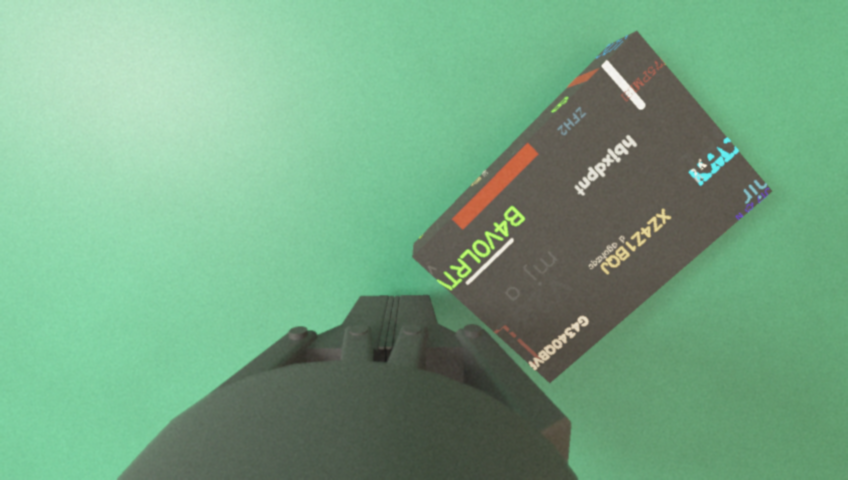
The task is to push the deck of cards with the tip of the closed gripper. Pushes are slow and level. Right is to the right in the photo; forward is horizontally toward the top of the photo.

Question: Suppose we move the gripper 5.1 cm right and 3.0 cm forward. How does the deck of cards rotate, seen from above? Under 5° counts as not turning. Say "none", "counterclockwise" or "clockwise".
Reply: none
